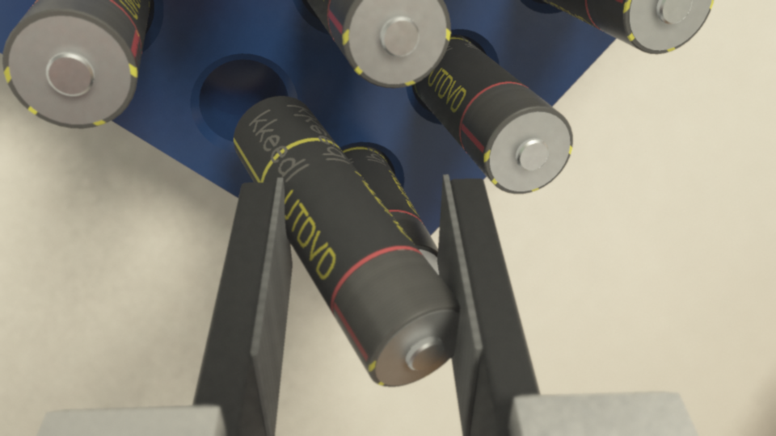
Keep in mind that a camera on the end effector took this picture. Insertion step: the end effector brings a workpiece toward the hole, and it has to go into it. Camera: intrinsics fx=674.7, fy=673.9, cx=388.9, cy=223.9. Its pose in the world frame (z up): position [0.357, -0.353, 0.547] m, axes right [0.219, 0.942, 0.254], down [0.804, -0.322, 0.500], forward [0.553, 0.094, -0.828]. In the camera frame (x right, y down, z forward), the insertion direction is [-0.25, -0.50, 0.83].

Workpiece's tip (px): (273, 132)
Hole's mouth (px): (245, 105)
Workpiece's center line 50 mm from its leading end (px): (422, 349)
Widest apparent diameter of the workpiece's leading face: 85 px
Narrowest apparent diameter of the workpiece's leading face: 67 px
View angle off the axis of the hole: 21°
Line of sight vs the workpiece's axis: 39°
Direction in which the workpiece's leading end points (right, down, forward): [-0.47, -0.62, 0.63]
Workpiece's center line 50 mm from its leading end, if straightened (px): (326, 312)
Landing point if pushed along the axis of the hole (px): (267, 110)
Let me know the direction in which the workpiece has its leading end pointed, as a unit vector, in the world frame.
[-0.25, -0.19, -0.95]
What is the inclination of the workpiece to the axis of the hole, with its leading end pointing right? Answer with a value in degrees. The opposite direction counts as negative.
-12
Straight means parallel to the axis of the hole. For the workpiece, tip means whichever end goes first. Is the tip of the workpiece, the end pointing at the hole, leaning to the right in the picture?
No
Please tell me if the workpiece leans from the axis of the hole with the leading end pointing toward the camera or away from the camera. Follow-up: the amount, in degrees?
Toward, 14°
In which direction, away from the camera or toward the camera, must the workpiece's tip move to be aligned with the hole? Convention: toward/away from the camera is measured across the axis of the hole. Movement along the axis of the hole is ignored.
Toward
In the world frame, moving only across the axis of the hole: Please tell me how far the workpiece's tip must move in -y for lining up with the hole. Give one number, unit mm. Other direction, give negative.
+3.4
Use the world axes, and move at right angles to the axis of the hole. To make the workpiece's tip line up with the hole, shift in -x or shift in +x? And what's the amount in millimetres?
-x, 2.2 mm
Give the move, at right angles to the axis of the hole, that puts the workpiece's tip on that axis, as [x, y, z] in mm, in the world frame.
[-2.2, -3.4, 0.0]
